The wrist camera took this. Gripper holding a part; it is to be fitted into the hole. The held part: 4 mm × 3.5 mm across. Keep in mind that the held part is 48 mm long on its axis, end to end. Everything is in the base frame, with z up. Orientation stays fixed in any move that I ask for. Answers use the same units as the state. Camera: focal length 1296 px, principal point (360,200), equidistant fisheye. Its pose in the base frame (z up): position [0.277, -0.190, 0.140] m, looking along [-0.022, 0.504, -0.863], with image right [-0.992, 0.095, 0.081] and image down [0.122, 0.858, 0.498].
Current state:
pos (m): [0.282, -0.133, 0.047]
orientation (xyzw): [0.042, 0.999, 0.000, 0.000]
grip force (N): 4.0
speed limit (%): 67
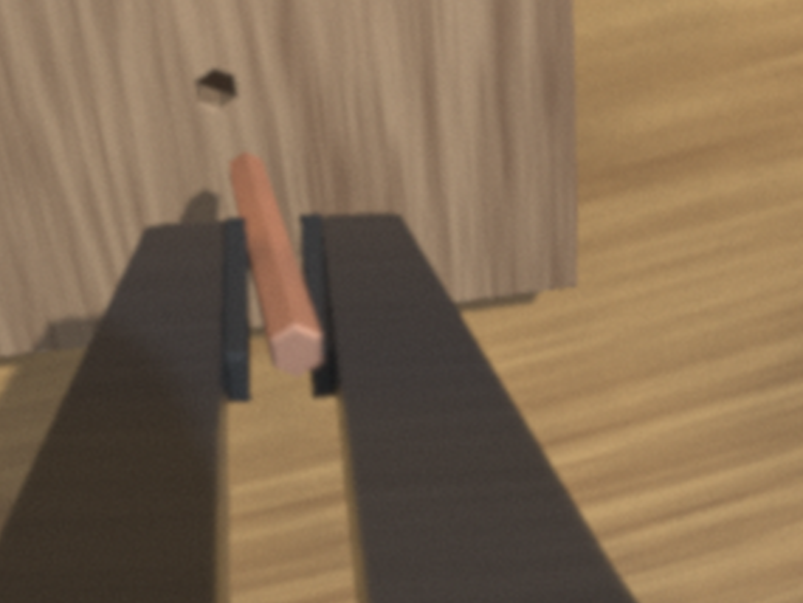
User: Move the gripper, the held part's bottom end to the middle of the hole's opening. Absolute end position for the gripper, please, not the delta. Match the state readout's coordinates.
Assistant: [0.285, -0.137, 0.035]
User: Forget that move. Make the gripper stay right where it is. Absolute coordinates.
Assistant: [0.282, -0.133, 0.047]
